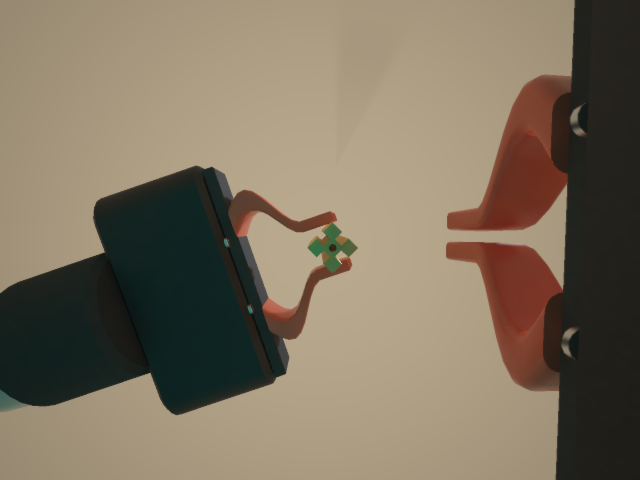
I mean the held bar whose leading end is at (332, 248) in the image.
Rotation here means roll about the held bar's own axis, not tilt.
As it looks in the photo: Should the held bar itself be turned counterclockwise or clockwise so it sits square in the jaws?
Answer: Clockwise
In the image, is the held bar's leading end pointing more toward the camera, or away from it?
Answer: Toward
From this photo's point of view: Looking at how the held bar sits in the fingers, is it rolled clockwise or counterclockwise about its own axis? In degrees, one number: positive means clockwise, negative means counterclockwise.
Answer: -26
